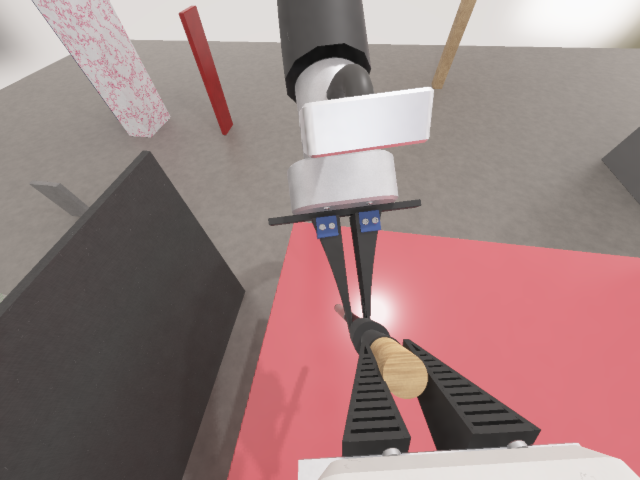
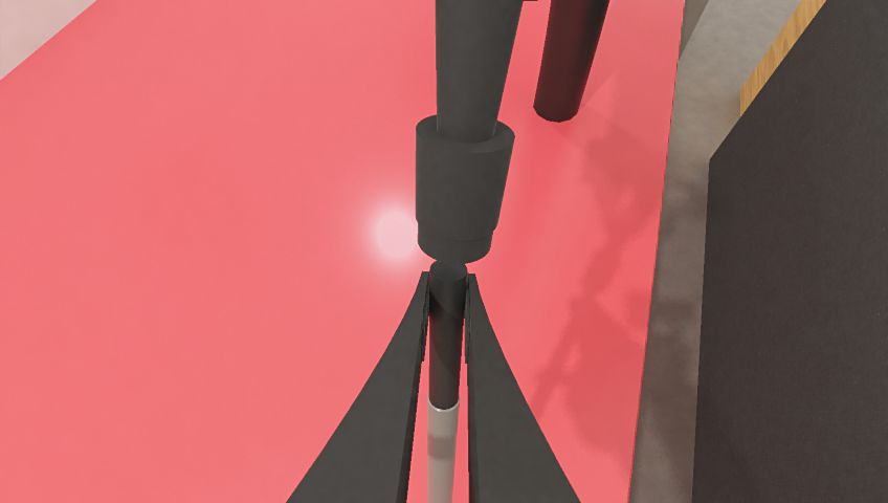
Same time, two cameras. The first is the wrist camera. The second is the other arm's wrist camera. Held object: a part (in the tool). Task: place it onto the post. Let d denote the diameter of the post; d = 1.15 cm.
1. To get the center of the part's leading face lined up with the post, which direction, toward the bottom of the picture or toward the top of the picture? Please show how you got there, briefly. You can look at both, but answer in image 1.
Leading end at x=362, y=331, post at x=361, y=327
Gap along the axis ≈ 9.1 mm
Pushed straight on, it lands at x=360, y=329
Its miss has a component of 2.4 px toward the bottom of the picture
Scale that way ≈ 1.25 px/mm
Offset = 2.4 / 1.25 = 1.9 mm
Final answer: up

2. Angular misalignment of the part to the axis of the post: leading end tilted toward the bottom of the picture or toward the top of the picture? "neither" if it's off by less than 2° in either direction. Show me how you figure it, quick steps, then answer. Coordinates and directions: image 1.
Leading end at x=362, y=331
50 mm back along its center line: x=377, y=347
If it were straight, that would be at x=382, y=348
The difference has a component of 1.5 px toward the top of the picture
At about 1.82 px/mm, that's 1.5 / 1.82 = 0.8 mm
Its tail end leans asin(0.8 / 50) = 1° that way, so its leading end points toward the bottom of the picture
Final answer: neither

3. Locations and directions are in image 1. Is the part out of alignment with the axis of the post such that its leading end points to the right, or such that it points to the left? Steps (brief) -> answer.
Leading end at x=362, y=331
50 mm back along its center line: x=377, y=347
If it were straight, that would be at x=382, y=348
The difference has a component of 4.1 px to the left
At about 1.72 px/mm, that's 4.1 / 1.72 = 2.4 mm
Its tail end leans asin(2.4 / 50) = 3° that way, so its leading end points to the right
Final answer: right
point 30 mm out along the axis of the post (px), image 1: x=371, y=334
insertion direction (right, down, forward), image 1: [0.00, 0.17, 0.99]
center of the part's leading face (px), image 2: x=454, y=241
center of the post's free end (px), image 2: x=448, y=269
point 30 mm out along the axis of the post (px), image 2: x=451, y=180
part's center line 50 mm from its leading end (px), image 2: x=472, y=63
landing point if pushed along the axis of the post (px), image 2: x=453, y=265
